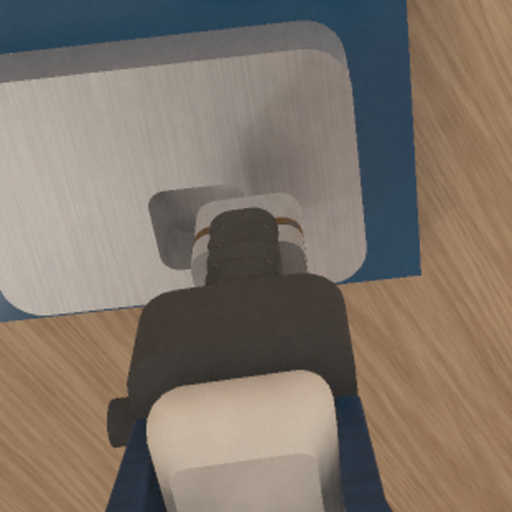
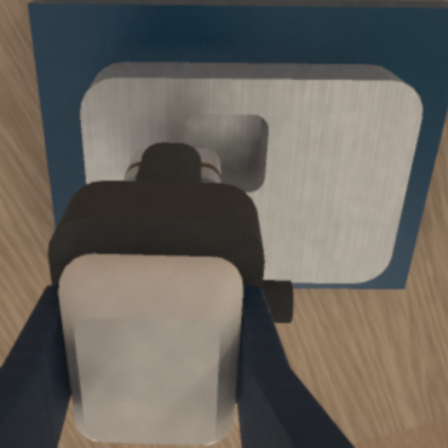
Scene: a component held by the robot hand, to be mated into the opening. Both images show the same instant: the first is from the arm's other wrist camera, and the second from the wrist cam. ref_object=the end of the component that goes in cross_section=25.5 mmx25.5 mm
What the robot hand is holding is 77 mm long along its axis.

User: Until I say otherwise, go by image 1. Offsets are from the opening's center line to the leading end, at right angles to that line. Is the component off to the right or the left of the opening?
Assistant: It's off to the right.
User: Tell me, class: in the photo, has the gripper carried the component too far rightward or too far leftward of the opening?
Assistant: It has carried it too far rightward.
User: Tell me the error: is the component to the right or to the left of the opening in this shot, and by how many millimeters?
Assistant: To the right, 13.4 millimeters
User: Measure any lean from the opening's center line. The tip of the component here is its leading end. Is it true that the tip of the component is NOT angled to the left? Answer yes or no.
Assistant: no
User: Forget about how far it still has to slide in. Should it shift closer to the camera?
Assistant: No
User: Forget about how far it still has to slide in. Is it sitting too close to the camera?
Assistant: Yes
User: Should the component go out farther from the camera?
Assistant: Yes
